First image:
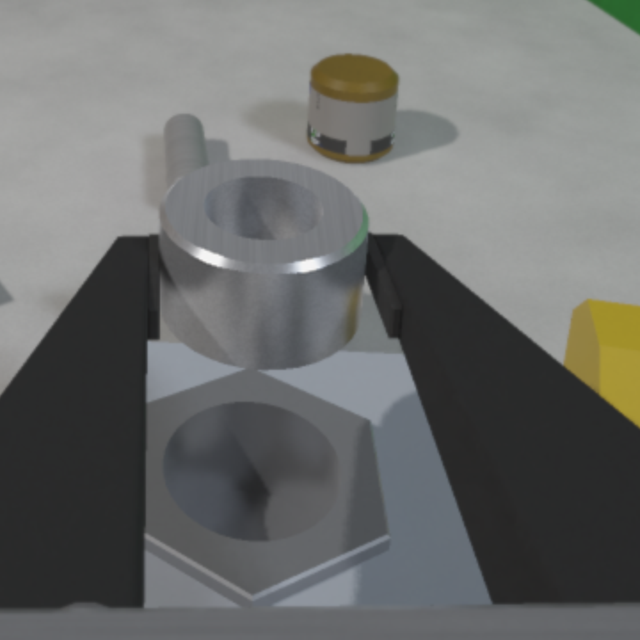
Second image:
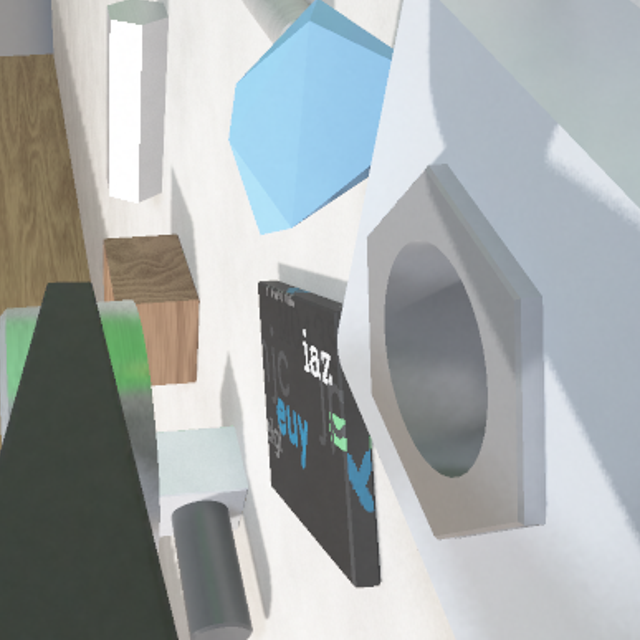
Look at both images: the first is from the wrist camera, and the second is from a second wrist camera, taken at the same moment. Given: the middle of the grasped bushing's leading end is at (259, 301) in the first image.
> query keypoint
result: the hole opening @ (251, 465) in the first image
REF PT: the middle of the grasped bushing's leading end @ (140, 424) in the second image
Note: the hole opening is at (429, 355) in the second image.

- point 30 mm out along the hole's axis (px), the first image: (258, 295)
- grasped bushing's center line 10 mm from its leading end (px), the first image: (262, 234)
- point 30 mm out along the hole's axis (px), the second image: (167, 375)
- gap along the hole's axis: 34 mm
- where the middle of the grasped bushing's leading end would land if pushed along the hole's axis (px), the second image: (453, 399)
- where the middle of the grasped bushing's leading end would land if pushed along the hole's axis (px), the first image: (251, 501)
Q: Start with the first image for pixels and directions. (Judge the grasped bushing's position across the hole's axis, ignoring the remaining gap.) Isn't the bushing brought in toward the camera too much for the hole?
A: Yes
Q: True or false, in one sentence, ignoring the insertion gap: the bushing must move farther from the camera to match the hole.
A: True, it must move farther from the camera.
